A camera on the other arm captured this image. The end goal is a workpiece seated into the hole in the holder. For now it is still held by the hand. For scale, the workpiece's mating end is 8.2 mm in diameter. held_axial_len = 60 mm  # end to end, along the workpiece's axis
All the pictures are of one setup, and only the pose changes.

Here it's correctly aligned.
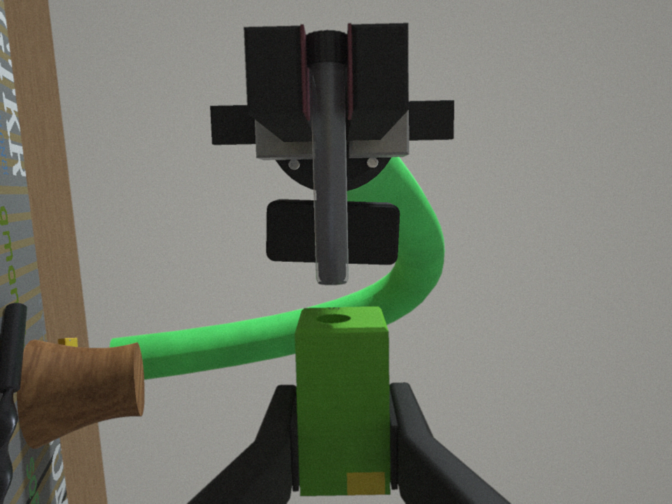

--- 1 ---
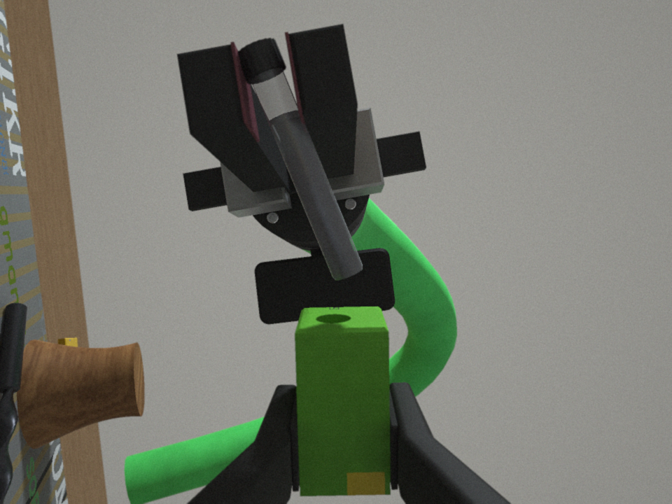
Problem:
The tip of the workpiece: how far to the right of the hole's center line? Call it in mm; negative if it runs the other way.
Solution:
4
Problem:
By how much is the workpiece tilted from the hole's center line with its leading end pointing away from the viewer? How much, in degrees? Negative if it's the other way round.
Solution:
0
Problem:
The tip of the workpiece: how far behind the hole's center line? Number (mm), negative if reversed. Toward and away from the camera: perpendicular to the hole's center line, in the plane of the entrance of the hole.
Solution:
1

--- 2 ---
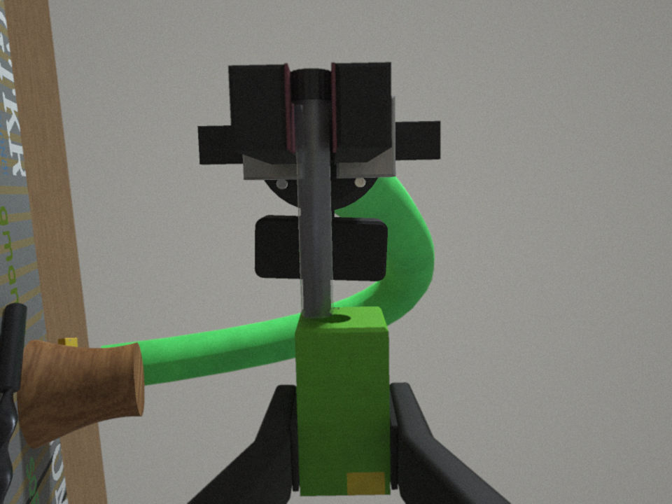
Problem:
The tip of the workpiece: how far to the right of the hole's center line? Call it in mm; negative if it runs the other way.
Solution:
-4
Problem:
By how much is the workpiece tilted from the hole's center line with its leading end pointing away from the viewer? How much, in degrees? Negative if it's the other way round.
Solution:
0
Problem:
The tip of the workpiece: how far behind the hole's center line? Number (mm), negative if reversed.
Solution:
0
